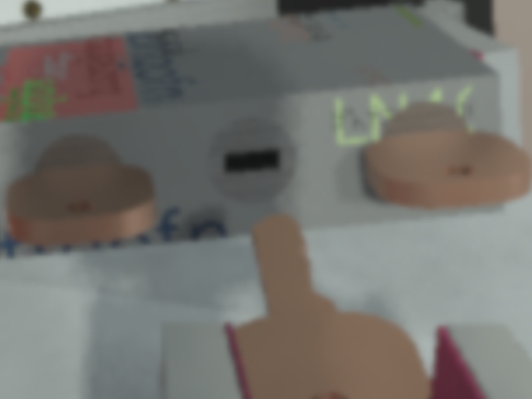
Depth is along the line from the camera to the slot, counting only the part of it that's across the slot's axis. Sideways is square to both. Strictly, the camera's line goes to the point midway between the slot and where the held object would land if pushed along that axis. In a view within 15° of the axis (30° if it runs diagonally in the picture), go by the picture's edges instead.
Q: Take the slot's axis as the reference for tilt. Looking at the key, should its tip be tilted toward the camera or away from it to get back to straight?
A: away
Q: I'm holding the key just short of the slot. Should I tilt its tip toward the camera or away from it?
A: Away from the camera.
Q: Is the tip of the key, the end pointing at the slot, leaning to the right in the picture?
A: Yes
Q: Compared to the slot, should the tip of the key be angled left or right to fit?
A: Left.
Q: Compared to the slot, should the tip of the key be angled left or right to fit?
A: Left.
